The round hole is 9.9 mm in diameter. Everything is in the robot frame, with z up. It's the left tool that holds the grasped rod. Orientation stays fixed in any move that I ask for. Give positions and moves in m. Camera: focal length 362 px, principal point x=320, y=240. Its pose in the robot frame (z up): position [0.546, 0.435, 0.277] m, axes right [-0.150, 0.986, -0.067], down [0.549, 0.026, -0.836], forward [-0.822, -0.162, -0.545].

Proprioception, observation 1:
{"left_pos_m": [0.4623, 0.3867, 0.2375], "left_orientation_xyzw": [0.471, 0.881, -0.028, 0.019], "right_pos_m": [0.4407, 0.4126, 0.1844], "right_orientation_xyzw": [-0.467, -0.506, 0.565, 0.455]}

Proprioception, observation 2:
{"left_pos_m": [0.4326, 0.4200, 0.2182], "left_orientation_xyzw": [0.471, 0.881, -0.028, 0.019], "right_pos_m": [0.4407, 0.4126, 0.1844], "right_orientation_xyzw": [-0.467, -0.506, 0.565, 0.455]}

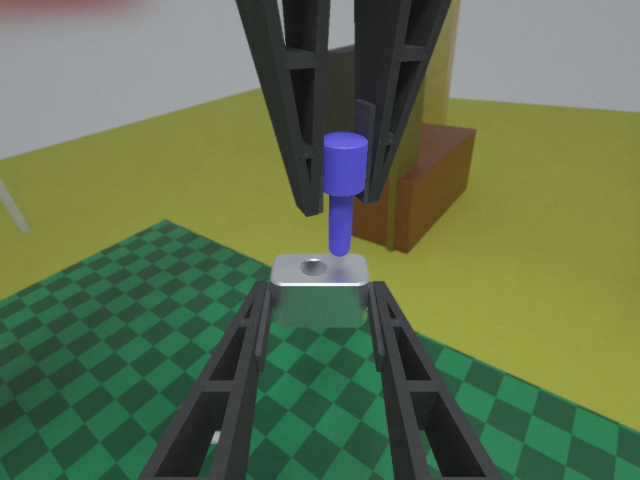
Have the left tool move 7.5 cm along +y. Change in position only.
[0.0000, 0.0750, 0.0000]
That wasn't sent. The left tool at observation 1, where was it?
[0.4623, 0.3867, 0.2375]
